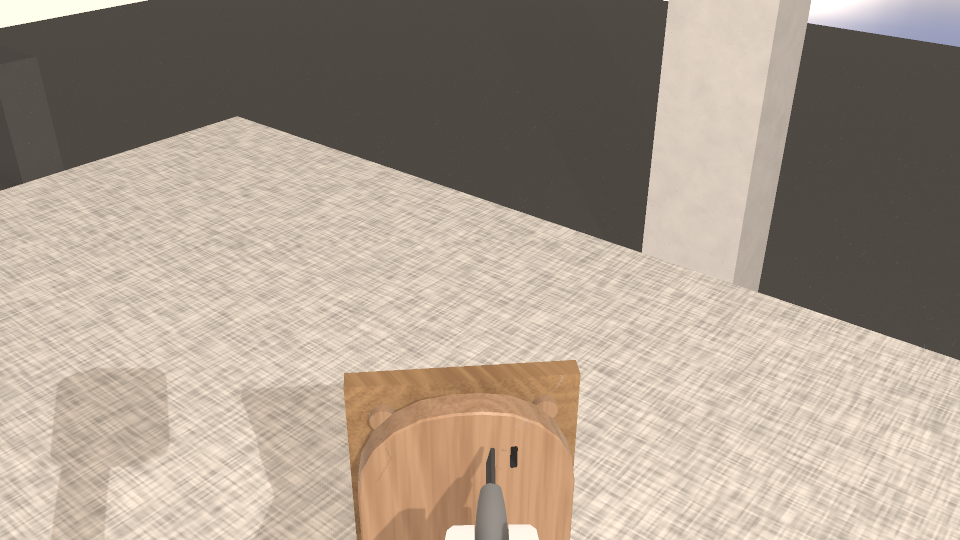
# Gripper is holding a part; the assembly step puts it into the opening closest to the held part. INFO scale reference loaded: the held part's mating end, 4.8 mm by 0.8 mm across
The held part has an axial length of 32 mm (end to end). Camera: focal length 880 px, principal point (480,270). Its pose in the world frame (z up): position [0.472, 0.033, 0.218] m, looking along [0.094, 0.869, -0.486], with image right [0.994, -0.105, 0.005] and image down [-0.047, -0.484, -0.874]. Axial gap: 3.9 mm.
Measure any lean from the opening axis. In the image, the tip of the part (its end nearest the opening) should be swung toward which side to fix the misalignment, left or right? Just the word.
left
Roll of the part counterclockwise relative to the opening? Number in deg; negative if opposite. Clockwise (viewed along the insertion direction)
-11
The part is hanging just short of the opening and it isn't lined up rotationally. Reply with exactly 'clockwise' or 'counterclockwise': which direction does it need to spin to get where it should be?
counterclockwise
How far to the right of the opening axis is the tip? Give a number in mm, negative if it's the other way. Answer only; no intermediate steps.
-4
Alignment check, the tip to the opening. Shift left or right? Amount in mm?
right, 4 mm
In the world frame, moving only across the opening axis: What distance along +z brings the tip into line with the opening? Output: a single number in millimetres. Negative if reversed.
-4
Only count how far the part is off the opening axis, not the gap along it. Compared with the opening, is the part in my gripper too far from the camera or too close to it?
It's too close to the camera.
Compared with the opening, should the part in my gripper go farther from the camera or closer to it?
It should go farther from the camera.
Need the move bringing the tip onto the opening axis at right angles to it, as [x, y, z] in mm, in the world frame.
[5.1, 0.0, -4.2]
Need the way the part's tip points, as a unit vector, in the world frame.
[0.10, 0.98, 0.15]
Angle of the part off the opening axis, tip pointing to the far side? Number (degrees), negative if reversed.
-7
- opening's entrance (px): (513,457)
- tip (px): (490,455)
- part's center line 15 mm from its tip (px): (491,522)
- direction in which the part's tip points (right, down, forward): [0.00, -0.61, 0.79]
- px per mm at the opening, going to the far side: 3.9
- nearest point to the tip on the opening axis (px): (516,470)
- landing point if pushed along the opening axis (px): (487,442)
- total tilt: 10°
